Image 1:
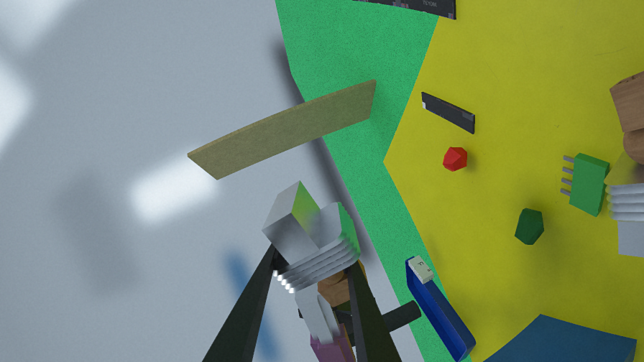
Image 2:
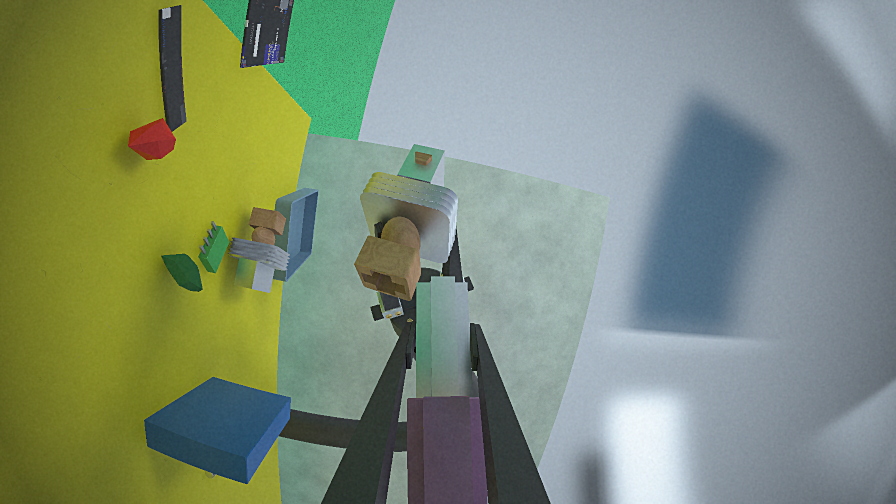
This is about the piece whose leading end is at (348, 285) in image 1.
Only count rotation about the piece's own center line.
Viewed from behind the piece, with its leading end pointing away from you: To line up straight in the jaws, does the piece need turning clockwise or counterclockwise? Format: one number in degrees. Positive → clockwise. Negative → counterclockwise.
0
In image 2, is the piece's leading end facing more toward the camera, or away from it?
Toward
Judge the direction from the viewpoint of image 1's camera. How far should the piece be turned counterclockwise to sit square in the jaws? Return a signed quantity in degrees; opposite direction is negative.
0
